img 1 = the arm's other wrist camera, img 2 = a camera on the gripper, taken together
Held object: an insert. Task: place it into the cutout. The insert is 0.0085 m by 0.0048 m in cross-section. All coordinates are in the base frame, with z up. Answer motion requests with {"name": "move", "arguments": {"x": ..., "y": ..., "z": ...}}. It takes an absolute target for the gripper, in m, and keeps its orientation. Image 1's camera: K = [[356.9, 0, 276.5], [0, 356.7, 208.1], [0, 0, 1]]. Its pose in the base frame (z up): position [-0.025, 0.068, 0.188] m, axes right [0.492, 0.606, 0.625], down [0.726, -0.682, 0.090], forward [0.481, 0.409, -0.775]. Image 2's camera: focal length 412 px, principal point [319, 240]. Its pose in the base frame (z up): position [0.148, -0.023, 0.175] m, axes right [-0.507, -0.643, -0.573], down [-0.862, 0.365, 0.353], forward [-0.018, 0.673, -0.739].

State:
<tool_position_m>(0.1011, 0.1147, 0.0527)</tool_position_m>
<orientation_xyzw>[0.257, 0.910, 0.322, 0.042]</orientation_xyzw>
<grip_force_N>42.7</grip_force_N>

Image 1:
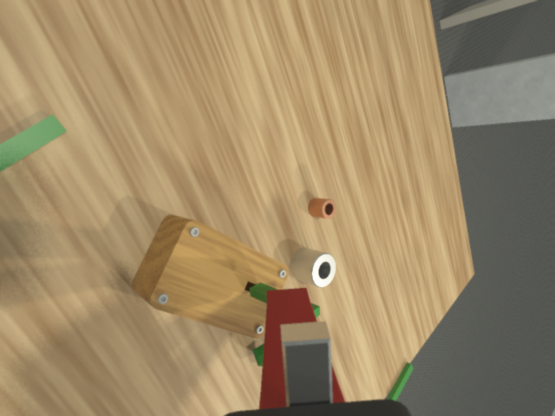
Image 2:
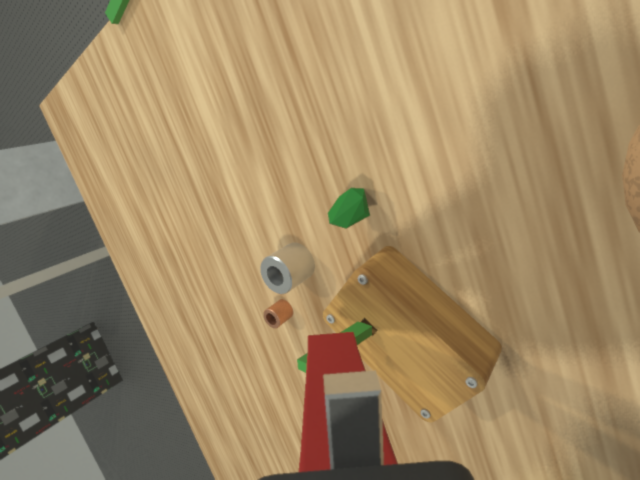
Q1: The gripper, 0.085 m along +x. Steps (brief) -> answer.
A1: Now at (0.1011, 0.1147, 0.0527)
Move by (0.0850, 0.0000, 0.0000)
x: 0.1011 + 0.0850 = 0.1861
y: 0.1147 + 0.0000 = 0.1147
z: 0.0527 + 0.0000 = 0.0527
Answer: {"name": "move", "arguments": {"x": 0.1861, "y": 0.1147, "z": 0.0527}}
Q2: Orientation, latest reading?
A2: [0.257, 0.910, 0.322, 0.042]
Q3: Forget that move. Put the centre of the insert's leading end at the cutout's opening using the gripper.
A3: {"name": "move", "arguments": {"x": 0.1004, "y": 0.1143, "z": 0.0504}}
